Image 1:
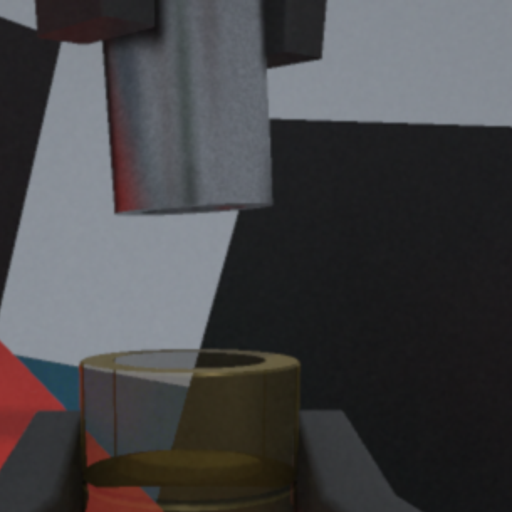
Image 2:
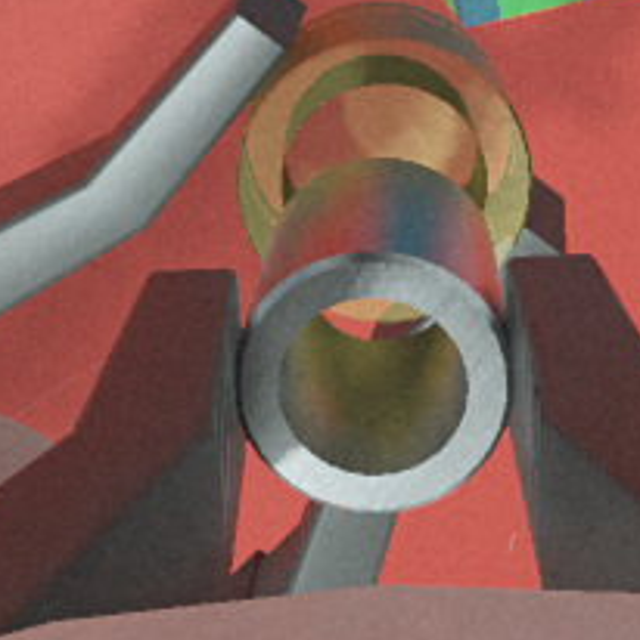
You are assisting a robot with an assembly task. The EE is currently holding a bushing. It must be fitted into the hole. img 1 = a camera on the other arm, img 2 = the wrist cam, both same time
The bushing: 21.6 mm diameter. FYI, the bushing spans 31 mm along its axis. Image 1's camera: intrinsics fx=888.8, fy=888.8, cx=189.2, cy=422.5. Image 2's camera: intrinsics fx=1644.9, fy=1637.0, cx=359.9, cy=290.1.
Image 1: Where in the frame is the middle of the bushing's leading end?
(193, 209)
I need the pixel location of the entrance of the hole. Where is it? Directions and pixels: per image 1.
(189, 359)
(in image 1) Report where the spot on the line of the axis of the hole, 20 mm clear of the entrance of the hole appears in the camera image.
(189, 216)
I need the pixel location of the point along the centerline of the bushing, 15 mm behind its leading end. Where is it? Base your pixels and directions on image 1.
(186, 94)
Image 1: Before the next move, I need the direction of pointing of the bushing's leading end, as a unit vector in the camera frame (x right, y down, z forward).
[0.06, 0.98, 0.18]
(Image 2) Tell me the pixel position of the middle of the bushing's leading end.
(381, 268)
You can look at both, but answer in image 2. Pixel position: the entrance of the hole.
(384, 185)
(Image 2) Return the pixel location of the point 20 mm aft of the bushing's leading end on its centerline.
(376, 339)
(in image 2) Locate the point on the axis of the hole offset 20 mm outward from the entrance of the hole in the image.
(390, 245)
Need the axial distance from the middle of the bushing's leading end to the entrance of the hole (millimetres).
21
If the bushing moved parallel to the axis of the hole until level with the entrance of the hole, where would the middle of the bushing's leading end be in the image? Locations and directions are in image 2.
(376, 204)
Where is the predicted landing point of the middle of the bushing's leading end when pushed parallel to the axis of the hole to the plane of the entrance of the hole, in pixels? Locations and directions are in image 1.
(193, 361)
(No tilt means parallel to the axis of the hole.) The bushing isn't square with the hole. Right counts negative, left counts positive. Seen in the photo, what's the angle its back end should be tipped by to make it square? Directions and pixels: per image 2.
-3°
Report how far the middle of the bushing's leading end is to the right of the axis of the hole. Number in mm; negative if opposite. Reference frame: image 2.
-1
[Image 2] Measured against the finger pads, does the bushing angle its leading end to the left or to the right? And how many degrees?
2° right
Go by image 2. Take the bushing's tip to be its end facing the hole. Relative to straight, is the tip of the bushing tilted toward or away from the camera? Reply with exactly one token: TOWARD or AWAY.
AWAY
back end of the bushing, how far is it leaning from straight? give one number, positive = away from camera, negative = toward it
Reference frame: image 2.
-2°
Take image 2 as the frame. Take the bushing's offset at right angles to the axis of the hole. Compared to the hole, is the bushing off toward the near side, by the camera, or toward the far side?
Toward the far side, 2 mm.
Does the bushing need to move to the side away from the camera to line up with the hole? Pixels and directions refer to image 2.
No
